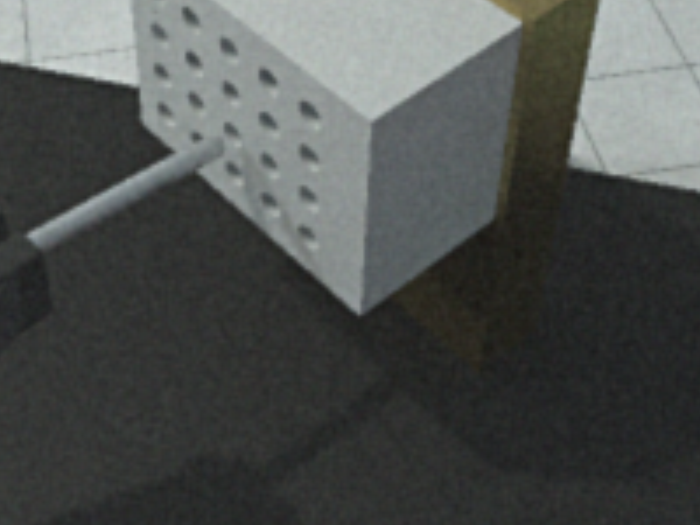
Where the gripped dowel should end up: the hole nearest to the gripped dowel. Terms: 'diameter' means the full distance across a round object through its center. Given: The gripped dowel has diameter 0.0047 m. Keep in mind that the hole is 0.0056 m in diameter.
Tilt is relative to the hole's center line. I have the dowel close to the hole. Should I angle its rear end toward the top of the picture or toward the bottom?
Bottom
